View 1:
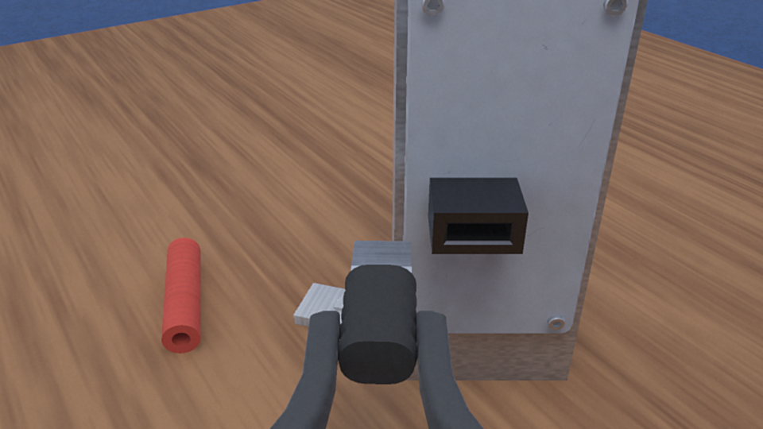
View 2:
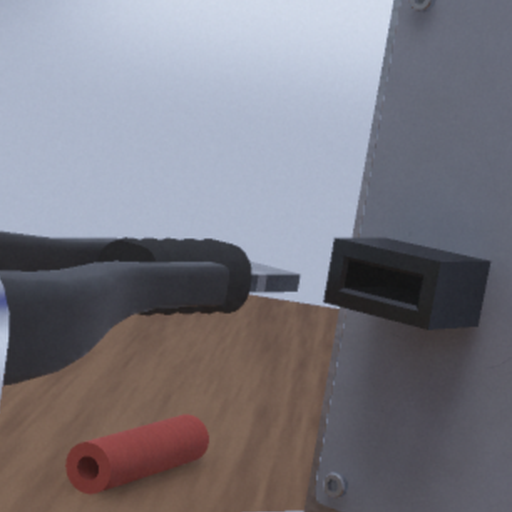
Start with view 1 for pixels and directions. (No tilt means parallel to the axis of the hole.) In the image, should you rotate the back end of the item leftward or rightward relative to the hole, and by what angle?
Rightward, 2°

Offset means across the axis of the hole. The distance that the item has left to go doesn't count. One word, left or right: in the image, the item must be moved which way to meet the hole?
right

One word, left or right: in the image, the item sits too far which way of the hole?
left

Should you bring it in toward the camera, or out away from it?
In toward the camera

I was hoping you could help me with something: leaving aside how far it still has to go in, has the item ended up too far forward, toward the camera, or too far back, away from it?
back
